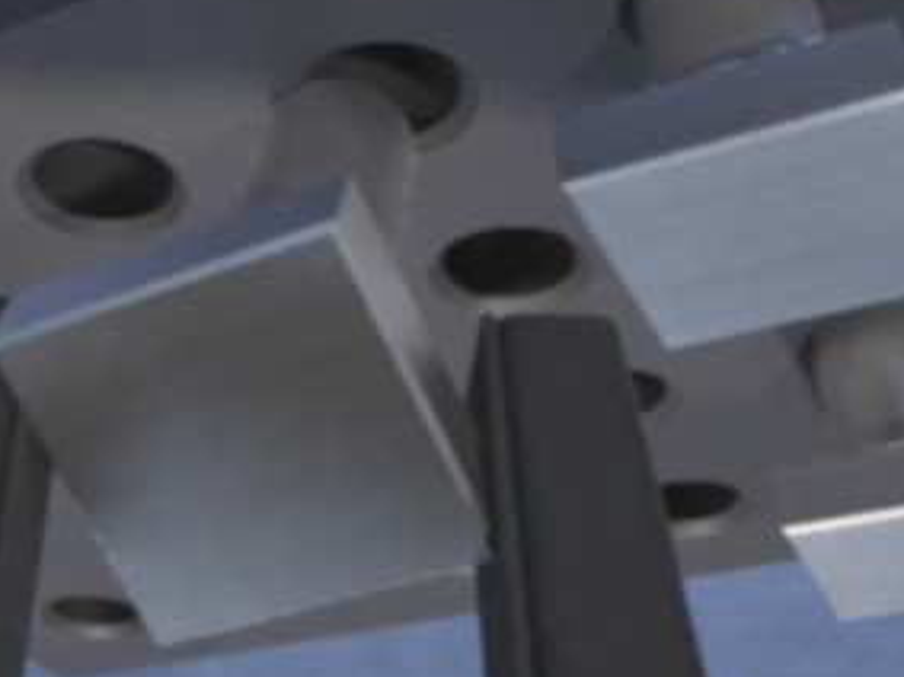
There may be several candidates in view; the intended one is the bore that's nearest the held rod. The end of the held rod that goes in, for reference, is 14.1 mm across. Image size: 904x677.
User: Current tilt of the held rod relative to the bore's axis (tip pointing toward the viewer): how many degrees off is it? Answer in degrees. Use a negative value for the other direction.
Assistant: -27.4
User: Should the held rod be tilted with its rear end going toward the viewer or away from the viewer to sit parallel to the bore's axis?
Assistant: Away
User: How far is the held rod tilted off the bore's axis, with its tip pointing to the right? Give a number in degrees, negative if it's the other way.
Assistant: 7.3
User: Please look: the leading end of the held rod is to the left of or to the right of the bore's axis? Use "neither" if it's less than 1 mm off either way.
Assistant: Left
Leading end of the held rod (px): (337,152)
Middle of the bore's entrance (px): (384,103)
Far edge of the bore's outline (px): (384,151)
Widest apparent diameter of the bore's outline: 156 px
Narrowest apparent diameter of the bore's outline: 99 px
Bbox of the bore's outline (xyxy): [307, 52, 462, 151]
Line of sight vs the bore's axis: 50.2°
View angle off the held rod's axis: 26.0°
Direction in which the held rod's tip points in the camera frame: [0.19, -0.33, 0.93]
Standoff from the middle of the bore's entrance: 5.7 mm
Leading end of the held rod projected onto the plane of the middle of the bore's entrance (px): (337,103)
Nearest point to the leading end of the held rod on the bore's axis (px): (386,152)
